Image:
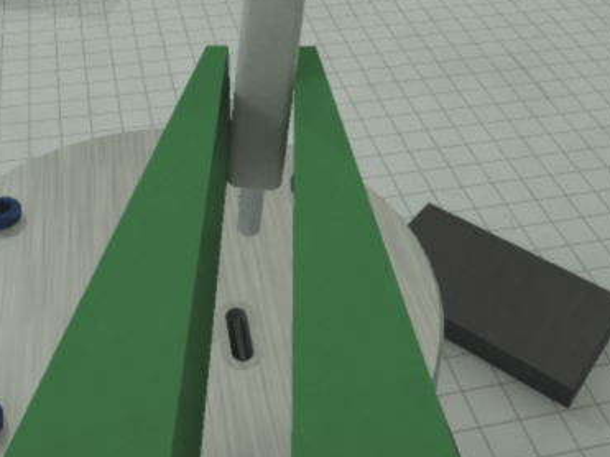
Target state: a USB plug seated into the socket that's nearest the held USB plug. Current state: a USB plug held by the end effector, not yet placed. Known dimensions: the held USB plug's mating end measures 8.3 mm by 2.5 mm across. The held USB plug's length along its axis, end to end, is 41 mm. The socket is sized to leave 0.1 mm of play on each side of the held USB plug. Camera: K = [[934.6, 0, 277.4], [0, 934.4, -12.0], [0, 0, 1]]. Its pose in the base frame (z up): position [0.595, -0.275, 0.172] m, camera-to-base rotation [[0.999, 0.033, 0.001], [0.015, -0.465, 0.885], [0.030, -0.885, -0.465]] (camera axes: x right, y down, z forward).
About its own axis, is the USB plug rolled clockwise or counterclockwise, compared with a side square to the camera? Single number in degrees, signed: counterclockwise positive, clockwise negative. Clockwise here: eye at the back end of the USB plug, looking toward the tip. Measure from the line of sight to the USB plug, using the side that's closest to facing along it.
2
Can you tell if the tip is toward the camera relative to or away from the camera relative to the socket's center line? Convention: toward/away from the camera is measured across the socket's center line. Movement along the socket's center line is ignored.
toward
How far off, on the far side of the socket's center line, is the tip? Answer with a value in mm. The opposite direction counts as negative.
-4.7
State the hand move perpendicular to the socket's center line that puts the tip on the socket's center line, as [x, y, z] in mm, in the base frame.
[-1.1, 4.7, 0.0]
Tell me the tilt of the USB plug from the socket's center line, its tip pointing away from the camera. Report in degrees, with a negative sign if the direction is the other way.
-1
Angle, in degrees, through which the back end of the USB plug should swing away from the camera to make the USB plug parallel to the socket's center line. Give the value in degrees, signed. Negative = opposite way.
-1
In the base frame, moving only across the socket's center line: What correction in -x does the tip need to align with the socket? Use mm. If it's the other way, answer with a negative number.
1.1
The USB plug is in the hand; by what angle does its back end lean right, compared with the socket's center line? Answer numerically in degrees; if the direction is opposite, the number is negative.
4
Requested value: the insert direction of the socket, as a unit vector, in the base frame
[0.00, 0.00, -1.00]
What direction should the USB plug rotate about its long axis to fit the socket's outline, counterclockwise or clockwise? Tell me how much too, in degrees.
counterclockwise, 11 deg
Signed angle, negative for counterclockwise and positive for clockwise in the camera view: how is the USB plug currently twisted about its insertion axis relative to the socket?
11°
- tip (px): [249, 211]
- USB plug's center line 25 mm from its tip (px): [271, 9]
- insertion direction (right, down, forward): [-0.03, 0.88, 0.47]
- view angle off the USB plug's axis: 50 deg
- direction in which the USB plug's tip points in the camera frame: [-0.10, 0.89, 0.45]
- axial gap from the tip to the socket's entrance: 23.9 mm
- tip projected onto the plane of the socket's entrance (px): [246, 365]
